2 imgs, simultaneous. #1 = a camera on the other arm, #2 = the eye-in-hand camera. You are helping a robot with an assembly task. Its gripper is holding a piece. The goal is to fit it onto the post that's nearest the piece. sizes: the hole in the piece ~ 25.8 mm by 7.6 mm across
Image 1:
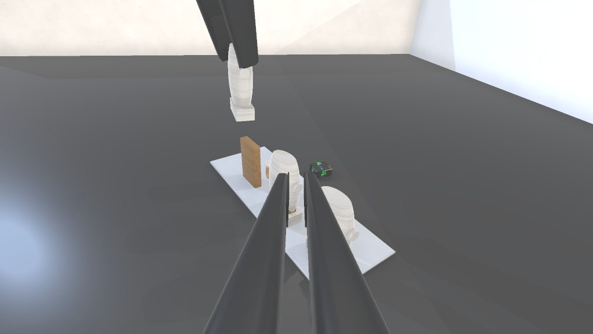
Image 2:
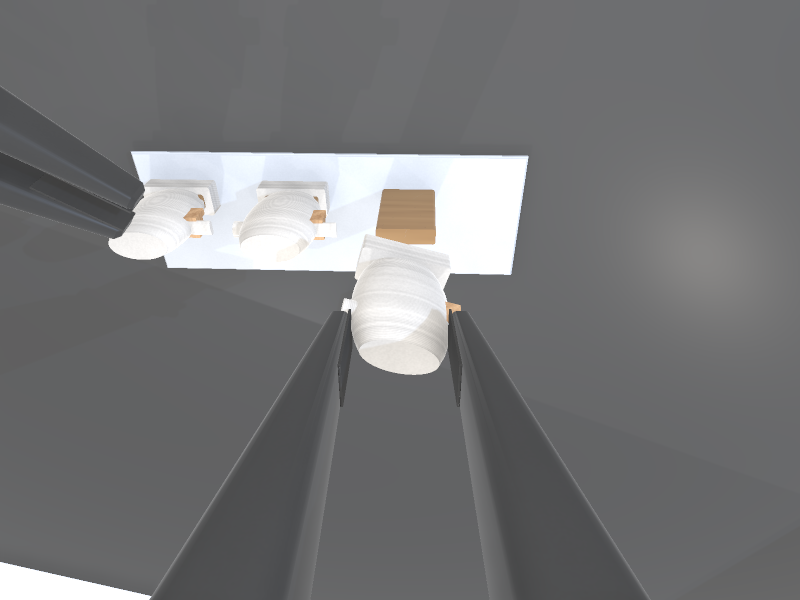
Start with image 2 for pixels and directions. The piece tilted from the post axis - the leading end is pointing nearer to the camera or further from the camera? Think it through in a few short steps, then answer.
If it were straight, the piece would be seen about 32° from end-on
It's seen about 34° from end-on
Its rear end leans 34 - 32 = 2° further from the camera, so its leading end points nearer to the camera
Answer: Nearer
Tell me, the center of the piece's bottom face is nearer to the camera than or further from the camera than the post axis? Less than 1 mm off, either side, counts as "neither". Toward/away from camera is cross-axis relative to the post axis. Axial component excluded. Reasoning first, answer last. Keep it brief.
Image 2: leading end at [403, 259], post at [405, 236]
Image 1: leading end at [242, 114], post at [249, 142]
Let g be the gap along the axis, d the offset away from image 2's camera, and s the offset to the right in image 2
s ≈ -0.4 mm
In image 2 it looks 8.6 mm out along the axis: 0.49 g + 0.87 d = 8.6
In image 1 it looks 23.1 mm out along the axis: 0.89 g + 0.17 d + 0.42 s = 23.1
Solving: g = 27.2 mm, d = -5.4 mm
Answer: Nearer
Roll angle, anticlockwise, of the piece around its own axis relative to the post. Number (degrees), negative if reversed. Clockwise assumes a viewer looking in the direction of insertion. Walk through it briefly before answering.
Across its leading end, its midline runs from [360, 249] to [444, 270]
Matched to the post, that would run from [359, 259] to [446, 260]
So it's rolled about 16° clockwise
Answer: -16
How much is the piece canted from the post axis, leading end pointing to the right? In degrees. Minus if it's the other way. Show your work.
Leading end at [403, 259]
50 mm back along its center line: [399, 352]
If it were straight, that would be at [396, 348]
The difference has a component of 3.6 px to the right
At about 3.37 px/mm, that's 3.6 / 3.37 = 1.1 mm
Its rear end leans asin(1.1 / 50) = 1° that way, so its leading end points to the left
Answer: -1
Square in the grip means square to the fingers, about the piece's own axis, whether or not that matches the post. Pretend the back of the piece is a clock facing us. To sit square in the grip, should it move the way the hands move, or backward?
It should move backward, 16°.
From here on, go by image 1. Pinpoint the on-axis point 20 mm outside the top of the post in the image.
[248, 120]
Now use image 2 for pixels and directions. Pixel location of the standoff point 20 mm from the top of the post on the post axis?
[403, 261]
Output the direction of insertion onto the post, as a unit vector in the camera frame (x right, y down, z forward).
[0.04, -0.59, 0.81]
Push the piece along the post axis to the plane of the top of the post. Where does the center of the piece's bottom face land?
[405, 225]
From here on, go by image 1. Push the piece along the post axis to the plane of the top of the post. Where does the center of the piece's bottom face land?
[244, 143]
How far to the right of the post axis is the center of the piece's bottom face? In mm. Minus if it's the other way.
-4.8
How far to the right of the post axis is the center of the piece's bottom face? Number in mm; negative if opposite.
-4.8
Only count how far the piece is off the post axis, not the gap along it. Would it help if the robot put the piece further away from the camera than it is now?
Yes
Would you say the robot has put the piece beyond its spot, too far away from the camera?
No
